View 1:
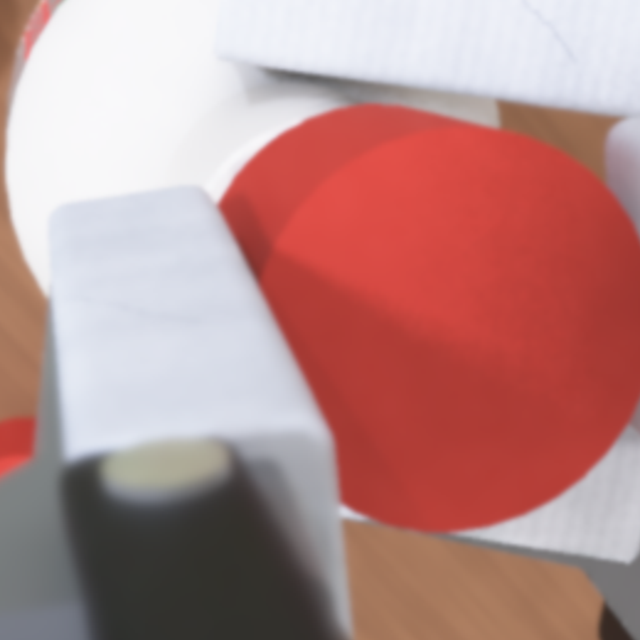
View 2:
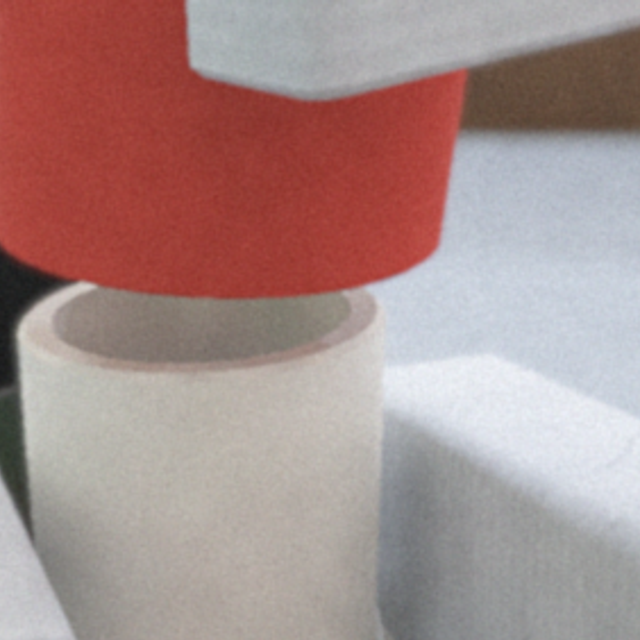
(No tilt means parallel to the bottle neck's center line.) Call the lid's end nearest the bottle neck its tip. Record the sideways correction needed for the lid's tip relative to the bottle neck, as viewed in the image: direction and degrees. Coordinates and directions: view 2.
Right, 5°
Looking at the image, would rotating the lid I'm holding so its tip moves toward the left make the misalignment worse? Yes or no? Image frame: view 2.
Yes
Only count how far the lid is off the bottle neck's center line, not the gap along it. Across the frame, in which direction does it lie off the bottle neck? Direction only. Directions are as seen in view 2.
right
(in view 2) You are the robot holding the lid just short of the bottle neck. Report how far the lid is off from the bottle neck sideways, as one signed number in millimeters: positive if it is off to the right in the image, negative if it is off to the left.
+1 mm
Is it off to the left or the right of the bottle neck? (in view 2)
right
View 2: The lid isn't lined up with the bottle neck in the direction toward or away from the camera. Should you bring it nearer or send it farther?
Farther
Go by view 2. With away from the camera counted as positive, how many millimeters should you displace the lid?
2 mm
